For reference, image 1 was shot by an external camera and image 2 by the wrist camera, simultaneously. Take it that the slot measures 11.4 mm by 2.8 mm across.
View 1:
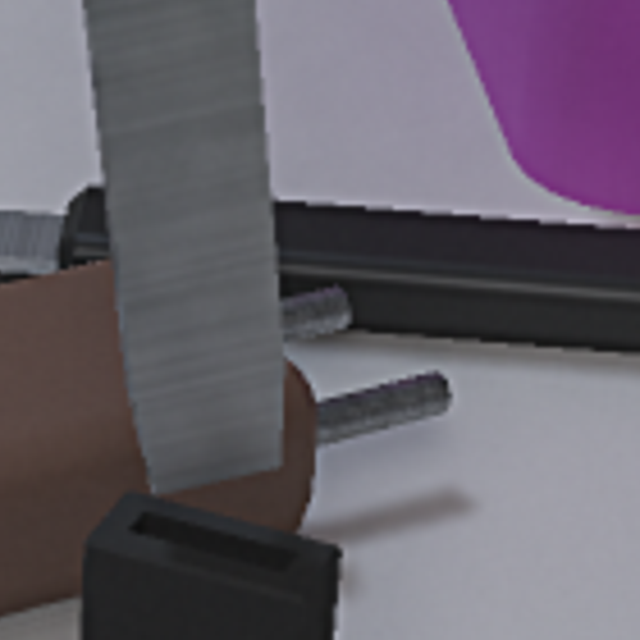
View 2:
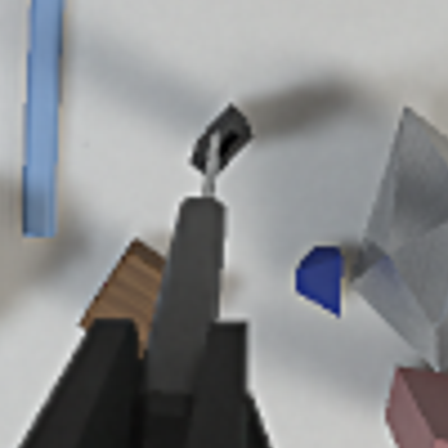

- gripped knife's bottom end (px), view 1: [215, 478]
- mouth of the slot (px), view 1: [213, 541]
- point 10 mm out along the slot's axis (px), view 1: [221, 412]
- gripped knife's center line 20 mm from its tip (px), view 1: [189, 211]
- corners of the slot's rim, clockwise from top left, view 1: [144, 510], [299, 552], [283, 573], [127, 530]
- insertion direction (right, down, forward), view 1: [-0.02, 0.76, 0.65]
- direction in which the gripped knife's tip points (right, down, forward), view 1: [0.12, 0.75, 0.65]
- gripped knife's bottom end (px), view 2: [215, 149]
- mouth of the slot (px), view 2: [221, 149]
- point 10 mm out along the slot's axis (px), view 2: [221, 153]
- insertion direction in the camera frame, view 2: [-0.04, -0.12, 0.99]
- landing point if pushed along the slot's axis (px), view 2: [215, 147]
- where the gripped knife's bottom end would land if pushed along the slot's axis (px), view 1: [212, 529]
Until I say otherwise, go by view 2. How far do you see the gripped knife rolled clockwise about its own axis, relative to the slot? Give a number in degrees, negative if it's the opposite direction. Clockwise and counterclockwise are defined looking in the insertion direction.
-38
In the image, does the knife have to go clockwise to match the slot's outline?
Yes.
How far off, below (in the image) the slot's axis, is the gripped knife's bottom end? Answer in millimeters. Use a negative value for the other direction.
0
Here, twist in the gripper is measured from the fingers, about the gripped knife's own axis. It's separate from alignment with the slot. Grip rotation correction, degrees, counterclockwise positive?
+5°
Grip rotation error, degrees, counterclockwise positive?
-5°
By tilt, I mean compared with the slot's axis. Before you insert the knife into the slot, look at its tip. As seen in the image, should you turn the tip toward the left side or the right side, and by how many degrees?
The left side, 2 degrees
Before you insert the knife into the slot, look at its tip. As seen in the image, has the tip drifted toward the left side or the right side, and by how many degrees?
The right side, 2 degrees
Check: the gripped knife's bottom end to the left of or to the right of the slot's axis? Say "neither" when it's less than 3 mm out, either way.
neither
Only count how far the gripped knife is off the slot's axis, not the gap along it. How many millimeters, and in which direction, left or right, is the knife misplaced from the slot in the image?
1 mm, left
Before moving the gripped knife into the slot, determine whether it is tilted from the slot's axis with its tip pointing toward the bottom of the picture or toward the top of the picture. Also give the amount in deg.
up, 8°
